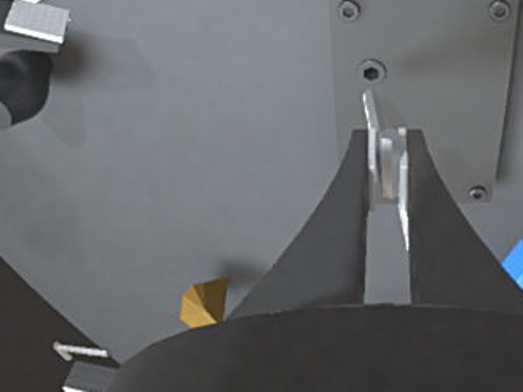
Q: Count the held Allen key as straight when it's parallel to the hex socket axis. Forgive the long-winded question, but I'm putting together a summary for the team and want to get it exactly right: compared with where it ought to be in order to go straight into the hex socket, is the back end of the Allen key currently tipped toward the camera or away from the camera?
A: Toward
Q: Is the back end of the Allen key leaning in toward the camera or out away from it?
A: toward
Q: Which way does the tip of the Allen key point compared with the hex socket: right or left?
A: Left
